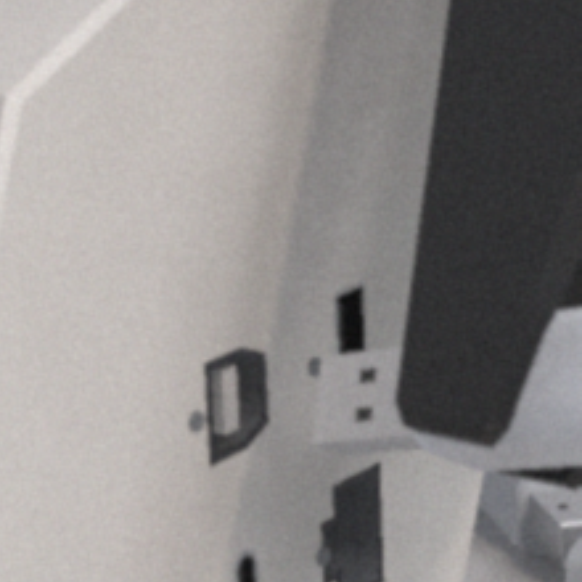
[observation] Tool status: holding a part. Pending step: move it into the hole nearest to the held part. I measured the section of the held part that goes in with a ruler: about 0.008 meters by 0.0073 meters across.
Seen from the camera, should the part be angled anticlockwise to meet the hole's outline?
Yes

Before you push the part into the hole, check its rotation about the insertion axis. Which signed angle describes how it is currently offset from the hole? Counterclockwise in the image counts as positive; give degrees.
-30.6°

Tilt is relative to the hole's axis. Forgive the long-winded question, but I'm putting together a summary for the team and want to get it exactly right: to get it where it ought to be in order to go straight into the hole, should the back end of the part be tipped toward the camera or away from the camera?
Away

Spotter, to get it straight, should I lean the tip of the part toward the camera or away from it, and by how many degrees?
Toward the camera, 8.5°

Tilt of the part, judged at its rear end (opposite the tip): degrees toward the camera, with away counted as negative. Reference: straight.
8.5°

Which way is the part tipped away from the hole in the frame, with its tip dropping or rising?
dropping

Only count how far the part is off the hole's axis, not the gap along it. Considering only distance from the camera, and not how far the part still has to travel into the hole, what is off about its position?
It is too close to the camera

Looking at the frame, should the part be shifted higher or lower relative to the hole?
Lower

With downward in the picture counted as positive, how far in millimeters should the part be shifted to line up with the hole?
+0.9 mm
